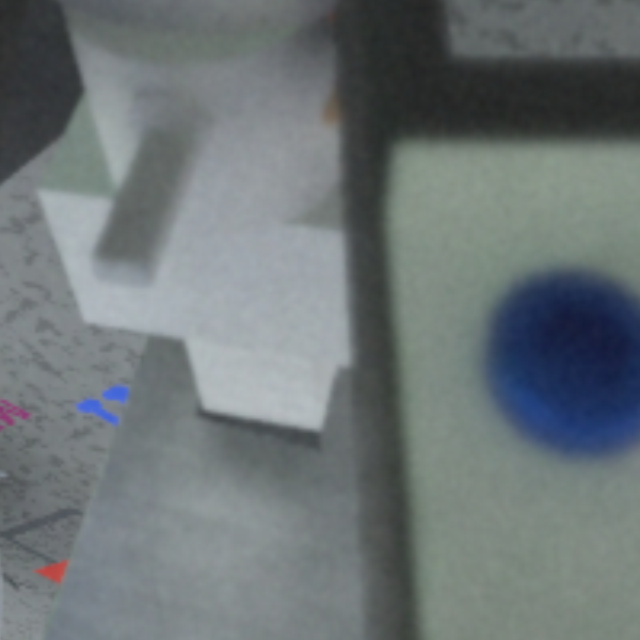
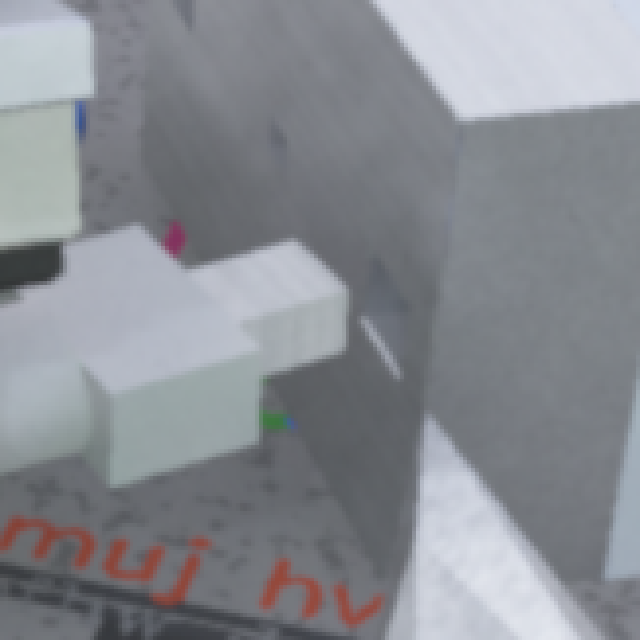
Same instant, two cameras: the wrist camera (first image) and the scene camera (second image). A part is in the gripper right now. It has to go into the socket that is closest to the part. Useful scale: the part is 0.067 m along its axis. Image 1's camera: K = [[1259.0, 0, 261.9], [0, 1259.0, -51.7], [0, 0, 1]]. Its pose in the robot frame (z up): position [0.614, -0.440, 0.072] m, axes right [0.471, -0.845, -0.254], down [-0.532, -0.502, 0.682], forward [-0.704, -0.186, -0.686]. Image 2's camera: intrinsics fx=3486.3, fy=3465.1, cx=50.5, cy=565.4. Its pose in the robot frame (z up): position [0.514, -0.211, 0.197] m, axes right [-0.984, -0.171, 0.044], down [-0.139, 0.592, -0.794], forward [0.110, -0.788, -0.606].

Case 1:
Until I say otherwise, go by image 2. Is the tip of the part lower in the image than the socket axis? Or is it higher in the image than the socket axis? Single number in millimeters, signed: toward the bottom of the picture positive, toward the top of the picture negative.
-2.3
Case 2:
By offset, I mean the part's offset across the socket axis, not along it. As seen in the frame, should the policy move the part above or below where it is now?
Below
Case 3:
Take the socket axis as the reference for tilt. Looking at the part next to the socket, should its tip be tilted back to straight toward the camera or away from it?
Its tip should be tilted back toward the camera.
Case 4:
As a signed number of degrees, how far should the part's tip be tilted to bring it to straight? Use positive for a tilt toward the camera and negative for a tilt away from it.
+8°
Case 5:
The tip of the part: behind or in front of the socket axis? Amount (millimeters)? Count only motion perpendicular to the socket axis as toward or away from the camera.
0.9 mm in front
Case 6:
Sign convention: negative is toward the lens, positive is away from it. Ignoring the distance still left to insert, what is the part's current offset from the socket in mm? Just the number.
-0.9
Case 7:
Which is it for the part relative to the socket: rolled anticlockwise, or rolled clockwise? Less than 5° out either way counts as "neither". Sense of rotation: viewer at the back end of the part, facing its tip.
neither
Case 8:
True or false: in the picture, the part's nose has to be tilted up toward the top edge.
False
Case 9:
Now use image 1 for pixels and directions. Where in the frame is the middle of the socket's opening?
(268, 387)
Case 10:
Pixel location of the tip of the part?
(273, 382)
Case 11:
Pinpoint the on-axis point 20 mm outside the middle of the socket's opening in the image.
(287, 261)
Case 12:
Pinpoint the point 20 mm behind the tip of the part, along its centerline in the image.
(240, 220)
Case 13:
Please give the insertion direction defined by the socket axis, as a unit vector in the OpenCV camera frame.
[-0.06, 0.70, 0.72]
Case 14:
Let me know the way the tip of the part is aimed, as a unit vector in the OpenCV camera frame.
[0.12, 0.76, 0.64]
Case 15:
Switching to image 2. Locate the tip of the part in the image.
(321, 294)
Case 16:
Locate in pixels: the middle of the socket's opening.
(384, 312)
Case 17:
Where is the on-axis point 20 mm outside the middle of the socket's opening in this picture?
(172, 337)
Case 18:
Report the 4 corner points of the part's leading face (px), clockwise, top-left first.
(298, 242), (347, 289), (344, 347), (295, 299)
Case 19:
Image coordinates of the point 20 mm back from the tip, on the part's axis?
(123, 354)
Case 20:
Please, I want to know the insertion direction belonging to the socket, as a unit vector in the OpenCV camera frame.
[0.96, -0.13, 0.24]
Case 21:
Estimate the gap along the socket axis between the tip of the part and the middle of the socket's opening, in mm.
6.1
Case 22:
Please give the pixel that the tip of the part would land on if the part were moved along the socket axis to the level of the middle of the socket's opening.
(385, 287)
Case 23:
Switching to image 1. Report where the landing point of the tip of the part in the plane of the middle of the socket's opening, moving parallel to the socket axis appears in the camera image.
(268, 416)
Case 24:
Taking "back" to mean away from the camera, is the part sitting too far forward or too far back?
too far forward
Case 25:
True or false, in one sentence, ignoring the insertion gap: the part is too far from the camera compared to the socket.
False, it is not too far from the camera.
